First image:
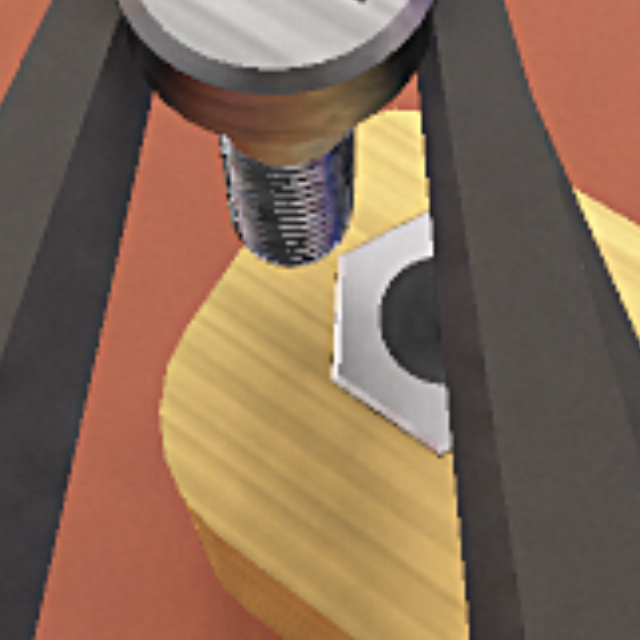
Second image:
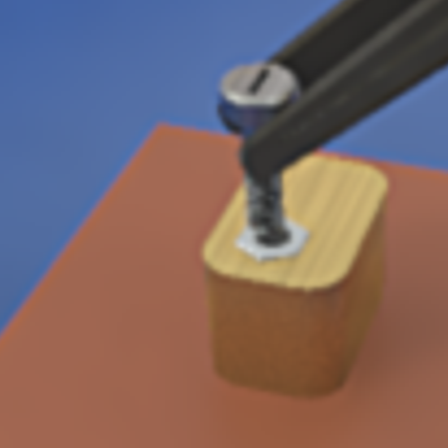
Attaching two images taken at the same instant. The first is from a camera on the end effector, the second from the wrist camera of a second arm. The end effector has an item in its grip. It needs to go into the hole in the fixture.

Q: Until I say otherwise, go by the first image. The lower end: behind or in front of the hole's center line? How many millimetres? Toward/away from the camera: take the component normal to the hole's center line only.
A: Behind, 3.0 mm
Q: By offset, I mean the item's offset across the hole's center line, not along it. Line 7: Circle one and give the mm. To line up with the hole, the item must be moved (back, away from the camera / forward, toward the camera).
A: Forward, toward the camera, 3.0 mm
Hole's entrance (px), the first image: (441, 318)
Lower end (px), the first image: (292, 209)
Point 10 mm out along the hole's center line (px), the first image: (450, 268)
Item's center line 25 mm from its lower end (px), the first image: (281, 21)
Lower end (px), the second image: (265, 225)
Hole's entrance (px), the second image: (272, 236)
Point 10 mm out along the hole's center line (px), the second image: (271, 198)
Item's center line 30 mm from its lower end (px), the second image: (259, 96)
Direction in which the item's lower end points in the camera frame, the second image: [-0.03, 0.73, 0.69]
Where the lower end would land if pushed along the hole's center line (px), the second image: (267, 265)
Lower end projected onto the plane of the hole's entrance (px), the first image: (296, 264)
